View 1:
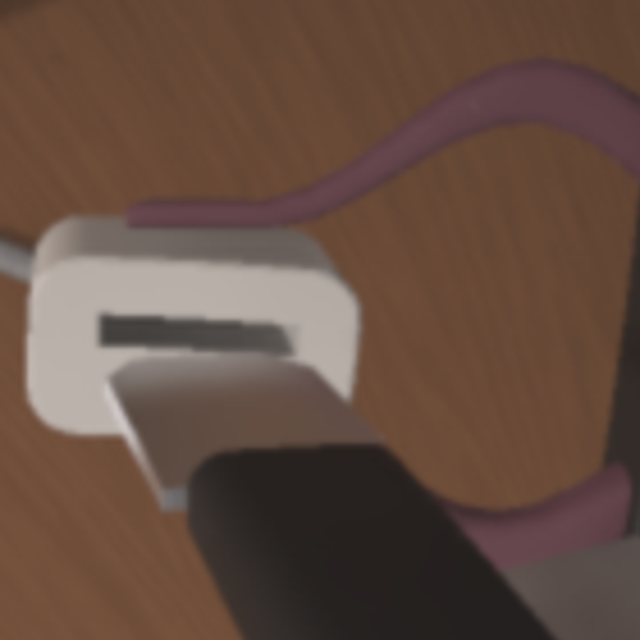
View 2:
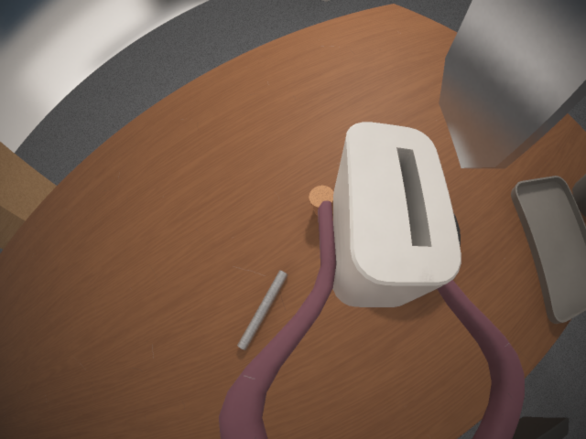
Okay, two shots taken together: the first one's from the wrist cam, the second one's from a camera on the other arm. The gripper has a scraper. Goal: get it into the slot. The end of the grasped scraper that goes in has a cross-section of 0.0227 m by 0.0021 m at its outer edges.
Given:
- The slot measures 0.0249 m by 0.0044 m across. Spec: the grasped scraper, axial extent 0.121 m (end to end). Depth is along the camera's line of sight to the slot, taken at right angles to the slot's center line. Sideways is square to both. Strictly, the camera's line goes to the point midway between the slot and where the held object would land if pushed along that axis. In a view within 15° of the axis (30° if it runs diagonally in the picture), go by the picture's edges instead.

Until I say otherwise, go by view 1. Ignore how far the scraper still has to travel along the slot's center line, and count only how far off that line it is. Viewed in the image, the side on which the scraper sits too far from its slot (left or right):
Left
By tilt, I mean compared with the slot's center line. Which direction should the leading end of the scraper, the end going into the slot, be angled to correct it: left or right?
right
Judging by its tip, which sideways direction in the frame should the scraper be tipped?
Right
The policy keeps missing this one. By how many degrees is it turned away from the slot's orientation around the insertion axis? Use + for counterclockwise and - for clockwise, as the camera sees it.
4°
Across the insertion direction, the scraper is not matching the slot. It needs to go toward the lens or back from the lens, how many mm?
Back from the lens, 2 mm.
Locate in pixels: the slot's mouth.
x=199, y=334
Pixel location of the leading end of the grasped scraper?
x=194, y=358
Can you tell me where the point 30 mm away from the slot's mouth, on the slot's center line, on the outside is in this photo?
x=222, y=416
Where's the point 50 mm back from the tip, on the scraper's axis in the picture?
x=329, y=545
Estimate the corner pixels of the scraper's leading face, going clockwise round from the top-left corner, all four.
x=132, y=358, x=255, y=351, x=255, y=359, x=132, y=367
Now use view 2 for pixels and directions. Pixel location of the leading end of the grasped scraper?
x=452, y=133
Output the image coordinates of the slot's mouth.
x=413, y=191
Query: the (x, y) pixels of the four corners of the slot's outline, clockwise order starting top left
x=396, y=147, x=412, y=149, x=431, y=246, x=412, y=245
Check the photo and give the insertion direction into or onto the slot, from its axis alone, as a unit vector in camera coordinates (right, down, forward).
[0.00, 0.46, 0.89]
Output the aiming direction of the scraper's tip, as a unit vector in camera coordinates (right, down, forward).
[0.00, 0.33, 0.94]
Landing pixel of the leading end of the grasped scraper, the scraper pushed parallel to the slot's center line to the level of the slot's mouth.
x=420, y=184
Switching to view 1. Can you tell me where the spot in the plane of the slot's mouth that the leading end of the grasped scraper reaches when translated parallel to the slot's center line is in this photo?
x=184, y=319
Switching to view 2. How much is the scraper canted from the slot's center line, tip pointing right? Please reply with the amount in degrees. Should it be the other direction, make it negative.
-5
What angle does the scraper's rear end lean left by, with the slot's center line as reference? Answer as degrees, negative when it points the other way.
-5
